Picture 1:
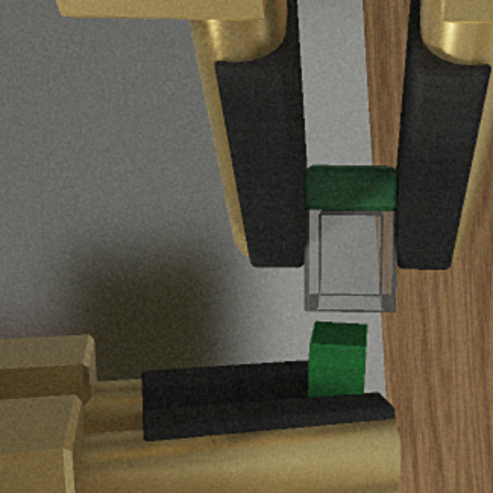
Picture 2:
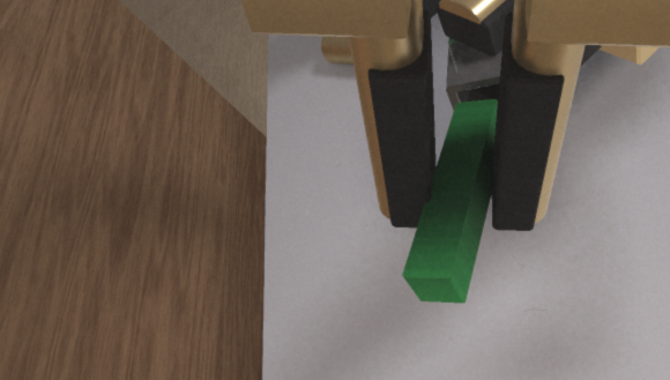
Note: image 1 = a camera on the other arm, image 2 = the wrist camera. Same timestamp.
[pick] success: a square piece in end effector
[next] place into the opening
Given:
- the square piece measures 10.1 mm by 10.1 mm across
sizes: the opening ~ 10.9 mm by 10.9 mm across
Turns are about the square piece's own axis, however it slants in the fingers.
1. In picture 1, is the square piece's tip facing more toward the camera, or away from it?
Toward
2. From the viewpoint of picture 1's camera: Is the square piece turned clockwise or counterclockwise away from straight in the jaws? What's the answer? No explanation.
Clockwise
